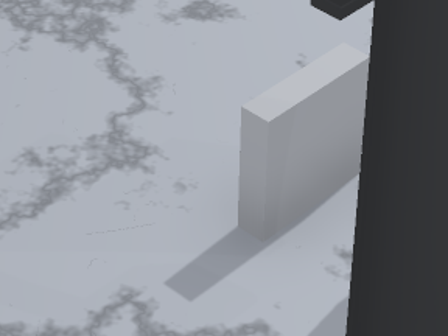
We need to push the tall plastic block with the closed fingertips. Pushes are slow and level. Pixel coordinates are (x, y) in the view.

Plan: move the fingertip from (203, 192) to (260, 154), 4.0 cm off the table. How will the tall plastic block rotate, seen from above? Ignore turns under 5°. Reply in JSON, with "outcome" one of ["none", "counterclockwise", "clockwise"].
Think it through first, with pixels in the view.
In the view, it goes mostly right.
The center of mass is at (303, 141). Projected to the push's height, it's at (304, 129).
The push's line passes through the center of mass.
Pushing right, through the center of mass, slides it with almost no turn.
Answer: {"outcome": "none"}
